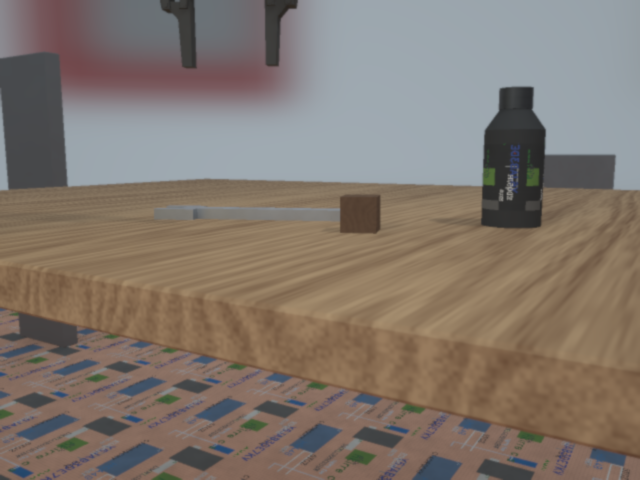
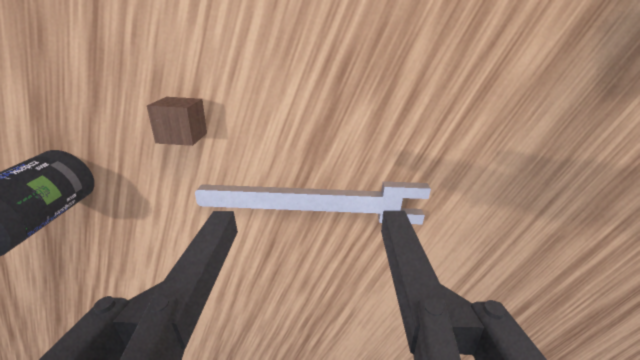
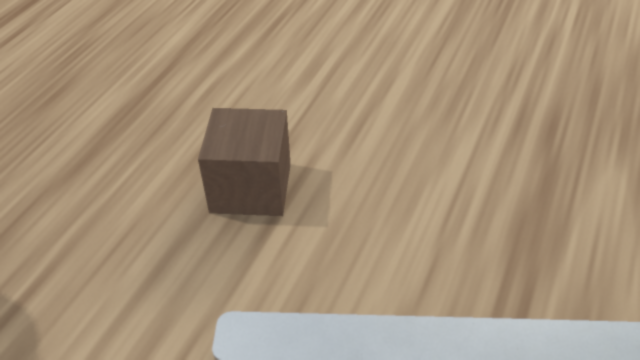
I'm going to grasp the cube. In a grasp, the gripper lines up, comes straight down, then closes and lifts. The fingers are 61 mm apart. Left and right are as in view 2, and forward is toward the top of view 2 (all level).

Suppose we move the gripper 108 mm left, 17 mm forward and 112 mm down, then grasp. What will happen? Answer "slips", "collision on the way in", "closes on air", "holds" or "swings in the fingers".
holds
